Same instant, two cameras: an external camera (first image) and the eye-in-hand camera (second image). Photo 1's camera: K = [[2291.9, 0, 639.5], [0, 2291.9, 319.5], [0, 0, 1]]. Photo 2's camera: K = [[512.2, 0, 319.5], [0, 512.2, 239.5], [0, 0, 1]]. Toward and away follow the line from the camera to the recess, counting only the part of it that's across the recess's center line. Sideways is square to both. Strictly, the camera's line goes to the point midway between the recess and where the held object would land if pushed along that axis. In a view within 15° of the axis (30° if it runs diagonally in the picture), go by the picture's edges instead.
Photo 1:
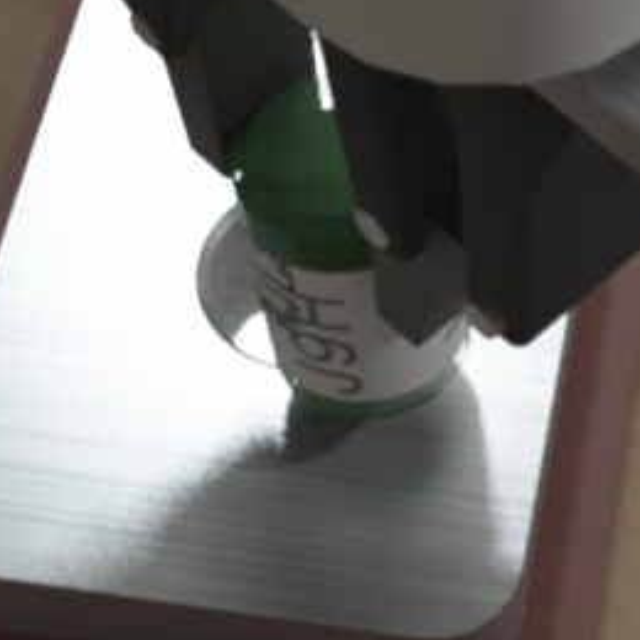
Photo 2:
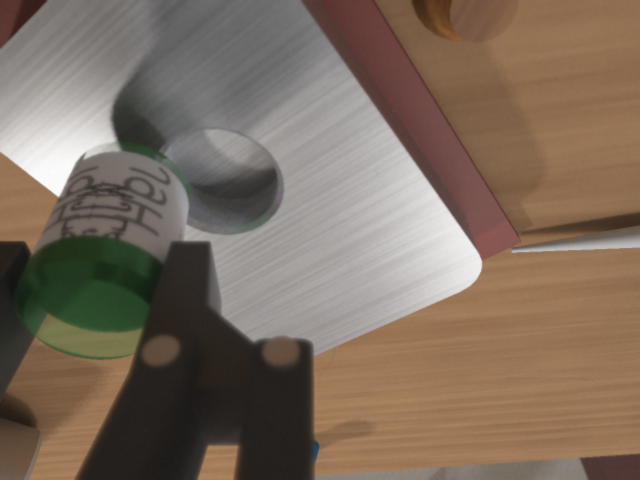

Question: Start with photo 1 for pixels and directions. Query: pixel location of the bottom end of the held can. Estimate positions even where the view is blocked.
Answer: [373, 345]
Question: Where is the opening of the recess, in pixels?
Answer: [313, 271]
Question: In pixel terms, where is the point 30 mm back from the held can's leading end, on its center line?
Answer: [344, 185]
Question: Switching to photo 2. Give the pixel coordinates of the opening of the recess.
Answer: [218, 185]
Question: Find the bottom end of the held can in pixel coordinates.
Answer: [132, 185]
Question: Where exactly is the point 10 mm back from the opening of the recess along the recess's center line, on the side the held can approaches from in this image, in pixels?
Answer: [211, 211]
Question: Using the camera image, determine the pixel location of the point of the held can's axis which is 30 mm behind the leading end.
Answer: [102, 289]
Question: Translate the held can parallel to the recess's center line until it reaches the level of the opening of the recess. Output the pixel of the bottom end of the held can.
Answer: [141, 167]
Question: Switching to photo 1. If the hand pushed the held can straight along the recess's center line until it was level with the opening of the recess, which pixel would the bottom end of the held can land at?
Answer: [376, 375]
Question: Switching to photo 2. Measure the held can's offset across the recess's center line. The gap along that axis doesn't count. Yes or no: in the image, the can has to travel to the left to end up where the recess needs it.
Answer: No
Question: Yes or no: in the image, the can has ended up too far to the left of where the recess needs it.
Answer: Yes
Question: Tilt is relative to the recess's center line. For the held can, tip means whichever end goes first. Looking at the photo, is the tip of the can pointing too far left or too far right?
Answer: It's pointing too far left.
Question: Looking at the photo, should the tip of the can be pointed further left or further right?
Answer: It should be pointed further right.
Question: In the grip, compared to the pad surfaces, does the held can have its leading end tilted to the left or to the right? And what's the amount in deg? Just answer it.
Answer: left, 6°
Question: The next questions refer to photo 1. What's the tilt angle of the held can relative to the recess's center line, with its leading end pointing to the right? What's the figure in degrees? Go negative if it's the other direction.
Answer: 3
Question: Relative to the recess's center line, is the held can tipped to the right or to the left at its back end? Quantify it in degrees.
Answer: left, 3°
